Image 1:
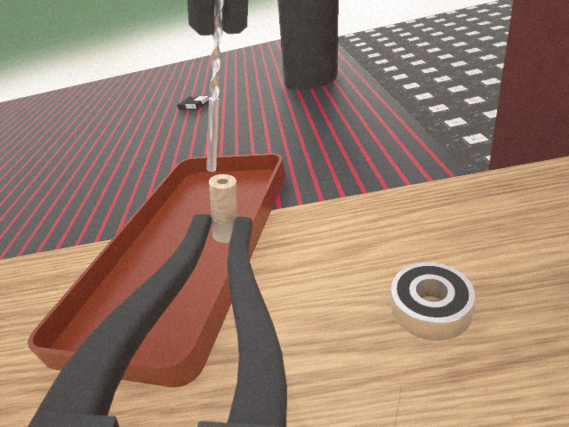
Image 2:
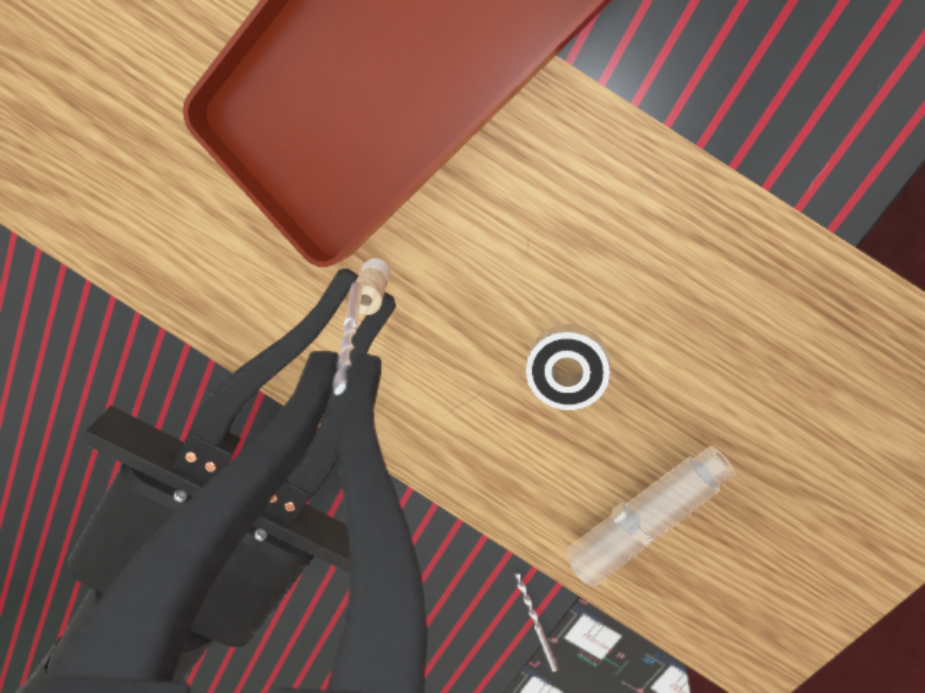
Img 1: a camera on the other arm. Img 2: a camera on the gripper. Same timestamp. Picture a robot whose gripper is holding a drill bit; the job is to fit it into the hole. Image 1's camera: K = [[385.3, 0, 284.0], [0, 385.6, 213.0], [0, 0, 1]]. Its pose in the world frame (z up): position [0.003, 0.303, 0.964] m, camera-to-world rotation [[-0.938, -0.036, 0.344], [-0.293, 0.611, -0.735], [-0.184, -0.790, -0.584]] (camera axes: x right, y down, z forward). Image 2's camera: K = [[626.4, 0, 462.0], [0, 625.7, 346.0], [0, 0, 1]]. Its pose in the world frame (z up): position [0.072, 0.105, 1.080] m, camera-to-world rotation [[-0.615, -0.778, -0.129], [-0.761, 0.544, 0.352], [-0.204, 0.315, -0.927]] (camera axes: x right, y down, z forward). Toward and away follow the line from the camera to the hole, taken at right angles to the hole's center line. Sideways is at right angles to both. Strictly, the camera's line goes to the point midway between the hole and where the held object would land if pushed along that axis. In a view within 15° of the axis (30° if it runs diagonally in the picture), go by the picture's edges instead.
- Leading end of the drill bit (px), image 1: (211, 170)
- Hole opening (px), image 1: (222, 181)
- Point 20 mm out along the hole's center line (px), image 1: (220, 133)
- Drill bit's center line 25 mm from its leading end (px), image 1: (213, 107)
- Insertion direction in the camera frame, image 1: [-0.06, 0.80, 0.60]
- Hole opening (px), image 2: (365, 300)
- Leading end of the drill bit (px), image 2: (356, 286)
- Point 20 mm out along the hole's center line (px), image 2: (355, 326)
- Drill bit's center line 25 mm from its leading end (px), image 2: (351, 319)
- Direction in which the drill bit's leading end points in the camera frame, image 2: [-0.09, -0.46, 0.88]
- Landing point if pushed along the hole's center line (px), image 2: (358, 283)
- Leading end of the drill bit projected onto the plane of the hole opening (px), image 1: (211, 175)
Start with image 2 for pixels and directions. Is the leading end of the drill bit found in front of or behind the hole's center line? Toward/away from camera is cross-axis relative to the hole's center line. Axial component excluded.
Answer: In front
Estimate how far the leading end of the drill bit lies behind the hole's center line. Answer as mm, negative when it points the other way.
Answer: -4.5
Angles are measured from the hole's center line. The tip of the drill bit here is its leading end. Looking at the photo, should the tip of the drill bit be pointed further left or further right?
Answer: It should be pointed further right.
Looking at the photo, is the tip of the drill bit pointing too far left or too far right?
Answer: It's pointing too far left.
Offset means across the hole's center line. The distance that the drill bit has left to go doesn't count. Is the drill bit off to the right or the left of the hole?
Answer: It's off to the left.
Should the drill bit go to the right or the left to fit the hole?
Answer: It should go to the right.
